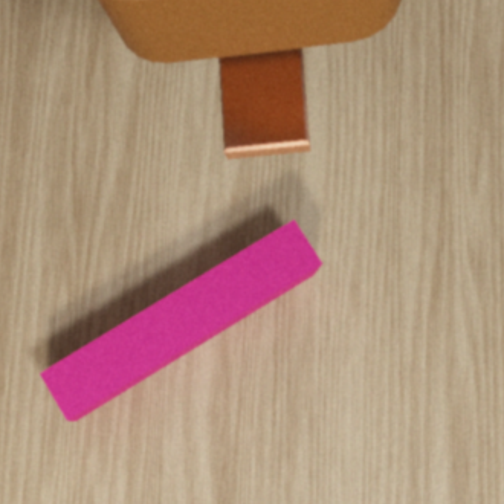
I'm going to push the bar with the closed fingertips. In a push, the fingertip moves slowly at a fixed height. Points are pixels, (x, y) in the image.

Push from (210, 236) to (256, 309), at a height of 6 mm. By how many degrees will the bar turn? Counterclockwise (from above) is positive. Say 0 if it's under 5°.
-27
